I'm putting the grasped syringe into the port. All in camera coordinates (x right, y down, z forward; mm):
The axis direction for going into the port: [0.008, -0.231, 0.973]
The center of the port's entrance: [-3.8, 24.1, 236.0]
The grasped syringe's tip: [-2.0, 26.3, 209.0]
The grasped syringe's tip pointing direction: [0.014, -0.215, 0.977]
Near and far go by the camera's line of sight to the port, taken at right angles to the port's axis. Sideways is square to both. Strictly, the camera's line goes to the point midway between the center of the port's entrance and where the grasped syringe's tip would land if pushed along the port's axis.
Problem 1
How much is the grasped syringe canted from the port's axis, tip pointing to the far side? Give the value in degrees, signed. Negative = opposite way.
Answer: +1
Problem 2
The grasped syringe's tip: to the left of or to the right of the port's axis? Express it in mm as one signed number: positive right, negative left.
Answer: +1.8
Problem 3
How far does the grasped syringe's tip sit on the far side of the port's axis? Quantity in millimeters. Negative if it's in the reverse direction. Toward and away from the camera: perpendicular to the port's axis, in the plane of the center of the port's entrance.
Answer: -4.2
